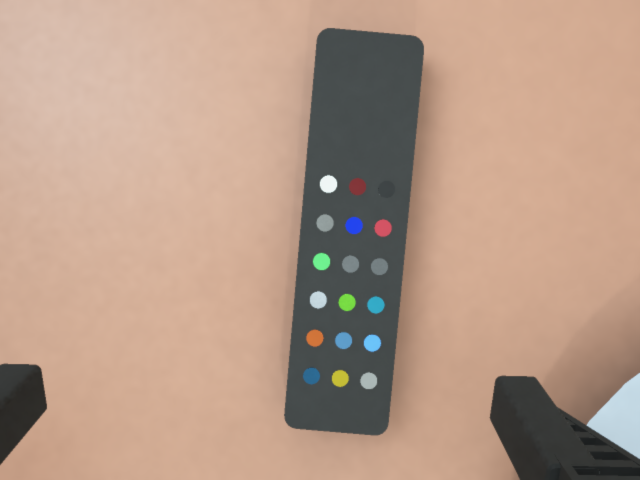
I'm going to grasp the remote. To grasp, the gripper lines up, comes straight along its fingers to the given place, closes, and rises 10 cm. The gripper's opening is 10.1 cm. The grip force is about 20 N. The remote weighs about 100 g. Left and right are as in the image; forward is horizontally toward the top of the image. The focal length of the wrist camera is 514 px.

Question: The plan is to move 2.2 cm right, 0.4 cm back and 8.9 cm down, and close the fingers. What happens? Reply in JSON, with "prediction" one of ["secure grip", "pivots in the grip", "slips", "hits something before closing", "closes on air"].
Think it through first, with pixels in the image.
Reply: Open fingertips: (218, 324) and (471, 330)
Their height above the table: 2.6 cm
Way in: clear.
Between the pads: nothing. They close 0.7 cm short of it.
Answer: {"prediction": "closes on air"}

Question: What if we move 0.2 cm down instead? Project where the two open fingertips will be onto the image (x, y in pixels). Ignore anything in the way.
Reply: (50, 384) and (488, 395)

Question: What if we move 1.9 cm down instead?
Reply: (83, 364) and (467, 374)
